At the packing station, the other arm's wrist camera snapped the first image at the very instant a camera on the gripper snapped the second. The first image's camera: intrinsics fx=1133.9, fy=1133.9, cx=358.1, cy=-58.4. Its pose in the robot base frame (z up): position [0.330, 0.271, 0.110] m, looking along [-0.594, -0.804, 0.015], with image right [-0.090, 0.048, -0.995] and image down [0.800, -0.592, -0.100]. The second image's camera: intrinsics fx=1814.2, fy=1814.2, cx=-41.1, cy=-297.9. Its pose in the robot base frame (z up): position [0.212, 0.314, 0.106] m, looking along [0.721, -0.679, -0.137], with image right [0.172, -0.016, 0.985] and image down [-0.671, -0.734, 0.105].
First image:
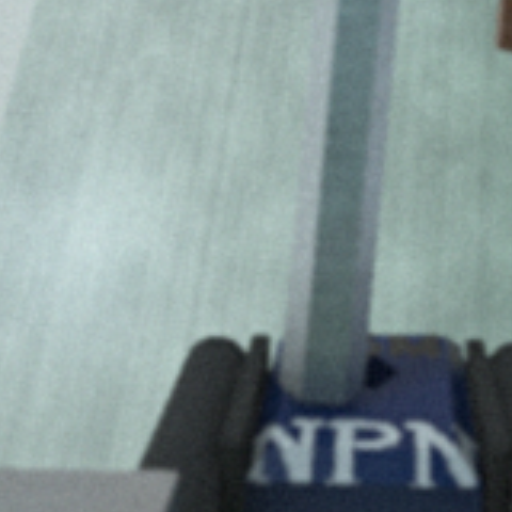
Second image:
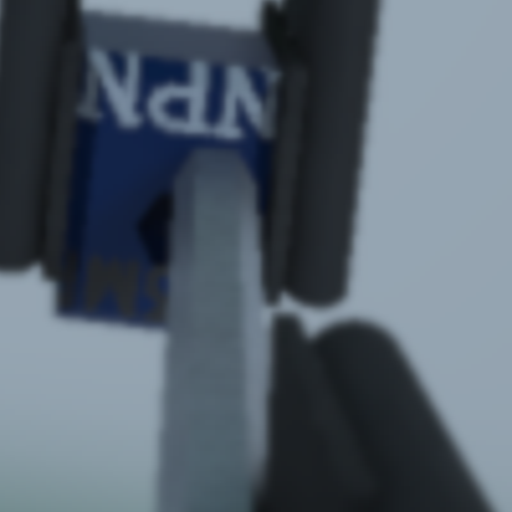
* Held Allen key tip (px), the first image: (320, 391)
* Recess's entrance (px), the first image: (355, 371)
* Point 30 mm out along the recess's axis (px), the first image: (359, 35)
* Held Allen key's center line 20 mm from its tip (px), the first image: (342, 155)
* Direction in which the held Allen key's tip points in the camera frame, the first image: [-0.09, 1.00, 0.03]
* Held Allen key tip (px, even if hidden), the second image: (215, 180)
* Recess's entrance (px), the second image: (178, 231)
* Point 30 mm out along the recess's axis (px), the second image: (204, 367)
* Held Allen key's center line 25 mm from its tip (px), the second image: (215, 291)
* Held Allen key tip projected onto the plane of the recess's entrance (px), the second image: (214, 178)
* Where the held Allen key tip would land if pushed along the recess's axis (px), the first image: (320, 397)
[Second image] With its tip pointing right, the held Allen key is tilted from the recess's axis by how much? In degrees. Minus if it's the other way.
5
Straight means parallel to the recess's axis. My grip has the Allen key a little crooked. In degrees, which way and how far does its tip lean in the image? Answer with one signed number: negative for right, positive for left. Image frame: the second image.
-5°
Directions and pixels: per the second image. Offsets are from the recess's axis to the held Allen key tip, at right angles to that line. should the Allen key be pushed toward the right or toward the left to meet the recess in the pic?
toward the left
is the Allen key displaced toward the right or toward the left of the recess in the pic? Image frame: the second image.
toward the right
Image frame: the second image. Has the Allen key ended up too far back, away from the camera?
No
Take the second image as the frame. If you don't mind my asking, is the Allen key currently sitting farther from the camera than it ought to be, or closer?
closer
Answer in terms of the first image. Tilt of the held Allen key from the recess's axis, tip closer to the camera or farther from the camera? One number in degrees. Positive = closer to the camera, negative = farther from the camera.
2
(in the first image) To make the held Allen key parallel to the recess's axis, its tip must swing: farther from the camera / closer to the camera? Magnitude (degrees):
2° farther
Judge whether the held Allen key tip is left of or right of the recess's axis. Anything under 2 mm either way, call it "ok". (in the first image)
Left
